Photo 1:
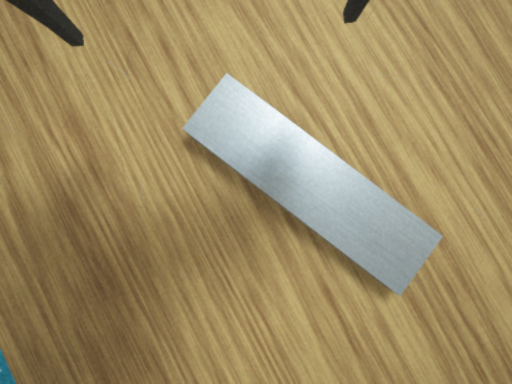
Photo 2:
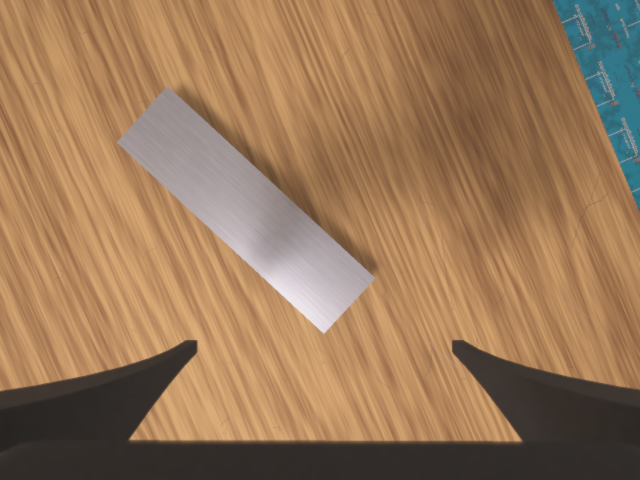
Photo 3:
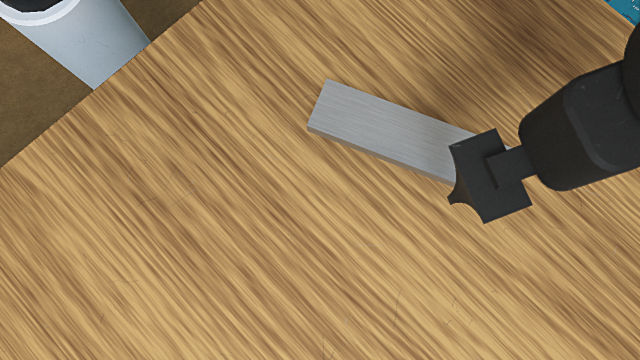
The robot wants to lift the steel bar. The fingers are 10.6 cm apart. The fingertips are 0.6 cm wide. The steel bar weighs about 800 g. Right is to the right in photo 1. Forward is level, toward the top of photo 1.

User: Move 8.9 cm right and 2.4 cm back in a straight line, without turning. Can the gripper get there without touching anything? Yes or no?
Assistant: Yes
